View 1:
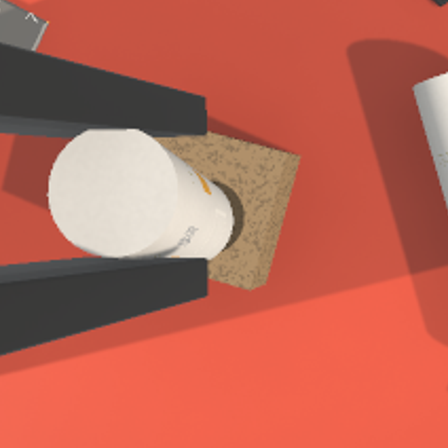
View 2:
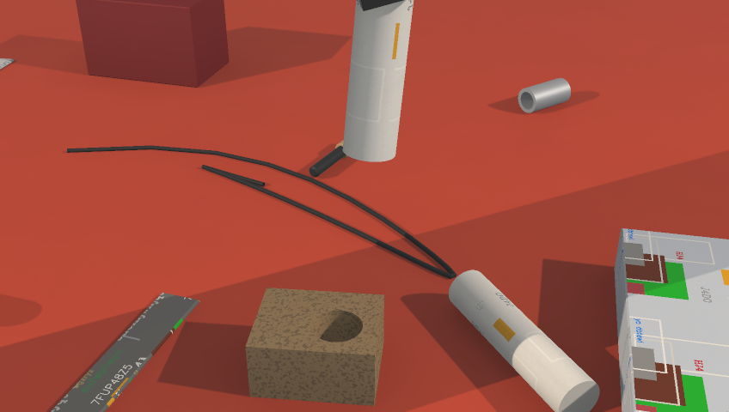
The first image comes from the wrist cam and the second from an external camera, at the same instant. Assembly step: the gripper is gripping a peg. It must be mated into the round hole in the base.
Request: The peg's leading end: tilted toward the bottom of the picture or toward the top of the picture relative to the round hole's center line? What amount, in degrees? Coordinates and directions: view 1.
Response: 4.2° down
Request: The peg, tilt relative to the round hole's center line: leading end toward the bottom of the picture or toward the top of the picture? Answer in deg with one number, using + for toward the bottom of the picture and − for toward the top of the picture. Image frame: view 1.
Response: 4.2
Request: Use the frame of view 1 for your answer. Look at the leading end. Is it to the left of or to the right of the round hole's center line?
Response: right
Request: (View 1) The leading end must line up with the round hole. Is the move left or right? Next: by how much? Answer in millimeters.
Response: 10.5 mm left
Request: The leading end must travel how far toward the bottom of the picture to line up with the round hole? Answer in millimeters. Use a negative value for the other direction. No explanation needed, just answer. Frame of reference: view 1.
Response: 0.6
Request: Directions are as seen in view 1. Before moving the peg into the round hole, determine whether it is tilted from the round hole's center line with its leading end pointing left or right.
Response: left
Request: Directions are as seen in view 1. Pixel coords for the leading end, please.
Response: (189, 220)
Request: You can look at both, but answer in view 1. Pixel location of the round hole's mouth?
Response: (208, 217)
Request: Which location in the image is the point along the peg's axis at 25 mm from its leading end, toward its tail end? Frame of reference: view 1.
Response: (166, 212)
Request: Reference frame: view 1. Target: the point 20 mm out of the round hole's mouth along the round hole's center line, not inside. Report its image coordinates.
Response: (186, 219)
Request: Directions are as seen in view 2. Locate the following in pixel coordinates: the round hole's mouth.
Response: (336, 325)
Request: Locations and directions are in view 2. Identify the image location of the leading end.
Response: (369, 151)
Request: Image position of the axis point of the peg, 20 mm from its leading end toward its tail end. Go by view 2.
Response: (376, 84)
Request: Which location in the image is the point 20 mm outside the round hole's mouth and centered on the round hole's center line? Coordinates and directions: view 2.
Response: (335, 273)
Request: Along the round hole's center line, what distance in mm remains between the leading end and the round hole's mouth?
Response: 60.2 mm
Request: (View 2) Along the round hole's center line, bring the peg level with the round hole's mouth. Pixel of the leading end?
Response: (369, 321)
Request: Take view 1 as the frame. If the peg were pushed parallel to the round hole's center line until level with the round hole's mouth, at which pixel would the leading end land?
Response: (254, 214)
